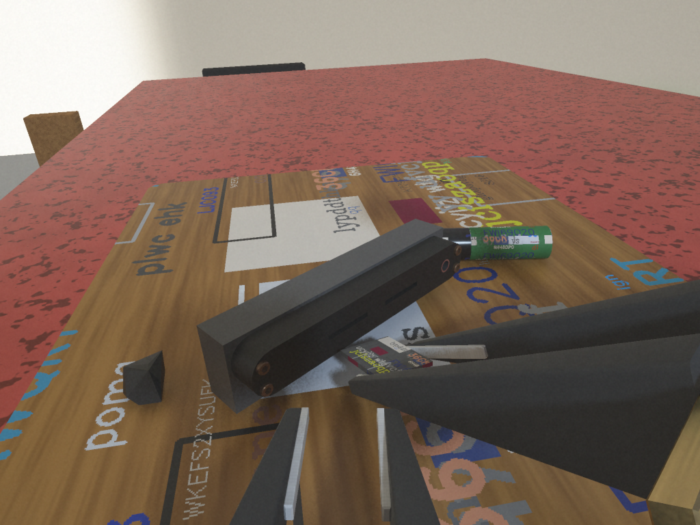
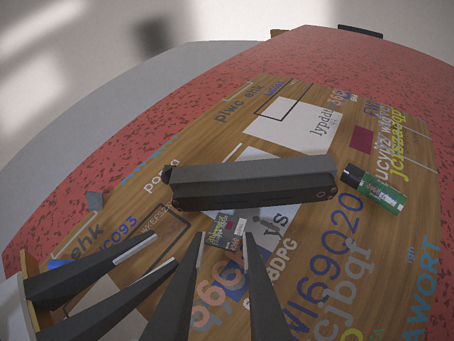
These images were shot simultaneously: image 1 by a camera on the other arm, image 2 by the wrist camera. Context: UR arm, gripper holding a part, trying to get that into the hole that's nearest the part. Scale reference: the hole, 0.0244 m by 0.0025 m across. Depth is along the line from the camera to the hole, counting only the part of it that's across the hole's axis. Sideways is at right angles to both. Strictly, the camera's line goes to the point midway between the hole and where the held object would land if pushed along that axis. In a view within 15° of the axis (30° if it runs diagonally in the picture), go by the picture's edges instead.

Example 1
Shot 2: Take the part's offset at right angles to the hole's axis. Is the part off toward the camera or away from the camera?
away from the camera

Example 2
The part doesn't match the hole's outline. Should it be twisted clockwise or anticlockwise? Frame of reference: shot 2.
anticlockwise

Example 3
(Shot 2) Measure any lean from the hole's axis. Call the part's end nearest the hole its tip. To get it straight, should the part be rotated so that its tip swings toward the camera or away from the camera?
Toward the camera

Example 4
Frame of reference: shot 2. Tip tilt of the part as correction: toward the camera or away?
As correction, the tip should be tilted 12° toward the camera.

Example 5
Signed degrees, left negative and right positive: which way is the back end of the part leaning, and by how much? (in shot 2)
-16°

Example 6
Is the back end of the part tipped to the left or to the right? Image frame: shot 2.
left
